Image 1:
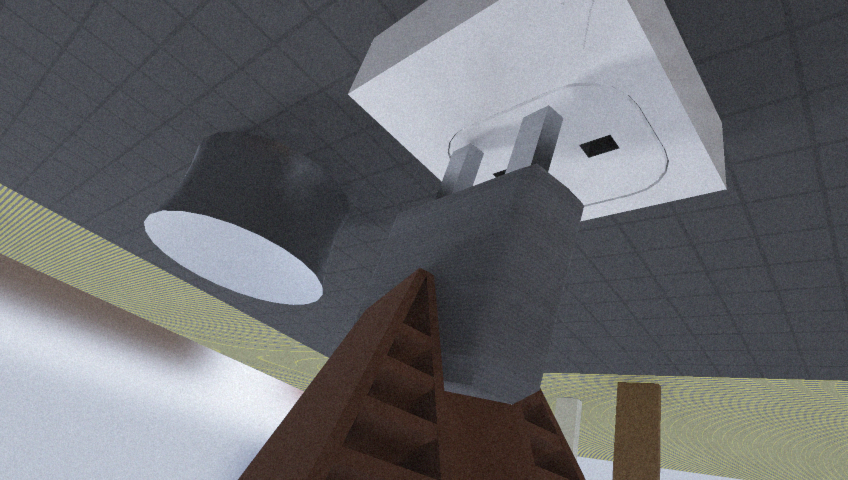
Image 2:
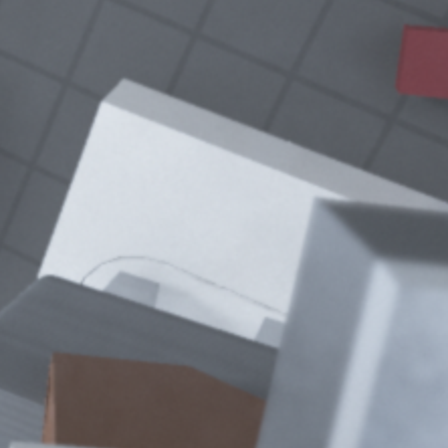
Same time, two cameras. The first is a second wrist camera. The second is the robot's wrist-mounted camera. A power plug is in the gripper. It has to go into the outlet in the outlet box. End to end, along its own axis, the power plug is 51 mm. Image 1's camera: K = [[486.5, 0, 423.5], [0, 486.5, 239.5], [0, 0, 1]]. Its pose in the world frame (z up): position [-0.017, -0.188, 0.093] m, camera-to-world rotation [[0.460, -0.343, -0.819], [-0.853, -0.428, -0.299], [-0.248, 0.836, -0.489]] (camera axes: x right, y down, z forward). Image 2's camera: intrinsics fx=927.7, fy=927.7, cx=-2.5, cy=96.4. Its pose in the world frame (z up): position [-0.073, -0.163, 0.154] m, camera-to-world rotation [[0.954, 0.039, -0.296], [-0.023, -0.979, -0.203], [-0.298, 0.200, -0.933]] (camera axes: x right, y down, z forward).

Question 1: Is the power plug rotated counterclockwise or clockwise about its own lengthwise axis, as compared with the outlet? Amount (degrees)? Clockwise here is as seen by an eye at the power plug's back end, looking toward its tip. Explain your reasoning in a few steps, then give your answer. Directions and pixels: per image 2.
Across its tip, its midline runs from x=119, y=281 to x=307, y=341
Matched to the outlet, that would run from x=123, y=266 to x=302, y=357
So it's rolled about 10° counterclockwise
=> Counterclockwise, 10°
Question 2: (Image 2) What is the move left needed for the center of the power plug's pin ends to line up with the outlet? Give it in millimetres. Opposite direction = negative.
0.6
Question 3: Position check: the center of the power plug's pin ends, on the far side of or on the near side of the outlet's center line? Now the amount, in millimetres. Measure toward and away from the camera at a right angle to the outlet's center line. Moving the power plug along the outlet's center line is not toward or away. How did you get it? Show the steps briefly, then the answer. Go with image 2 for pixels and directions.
Image 2: tip at x=209, y=310, outlet at x=189, y=385
Image 1: tip at x=502, y=134, outlet at x=550, y=162
Let g be the gap along the axis, d the offset away from image 2's camera, and s the offset to the right in image 2
s ≈ 0.6 mm
In image 2 it looks -11.1 mm out along the axis: 0.49 g + 0.87 d = -11.1
In image 1 it looks -4.3 mm out along the axis: 0.75 g + 0.46 d - 0.47 s = -4.3
Solving: g = 3.8 mm, d = -14.9 mm
=> Near side, 14.9 mm
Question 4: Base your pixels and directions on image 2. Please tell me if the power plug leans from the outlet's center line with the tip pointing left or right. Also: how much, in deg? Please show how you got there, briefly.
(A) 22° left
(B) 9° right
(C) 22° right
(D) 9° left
Tip at x=209, y=310
10 mm back along its center line: x=192, y=337
If it were straight, that would be at x=203, y=340
The difference has a component of 11.4 px left
At about 7.52 px/mm, that's 11.4 / 7.52 = 1.5 mm
Its back end leans asin(1.5 / 10) = 9° that way, so its tip points right
=> B
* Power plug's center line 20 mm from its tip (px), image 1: x=474, y=219
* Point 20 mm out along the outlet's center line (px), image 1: x=538, y=238
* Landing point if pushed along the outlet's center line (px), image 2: x=211, y=299
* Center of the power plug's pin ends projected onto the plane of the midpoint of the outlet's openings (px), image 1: x=505, y=121
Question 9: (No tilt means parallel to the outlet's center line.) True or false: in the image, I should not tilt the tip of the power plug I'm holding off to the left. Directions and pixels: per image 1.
False
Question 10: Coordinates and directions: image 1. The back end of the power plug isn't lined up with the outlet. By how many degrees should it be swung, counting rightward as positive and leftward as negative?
+5°
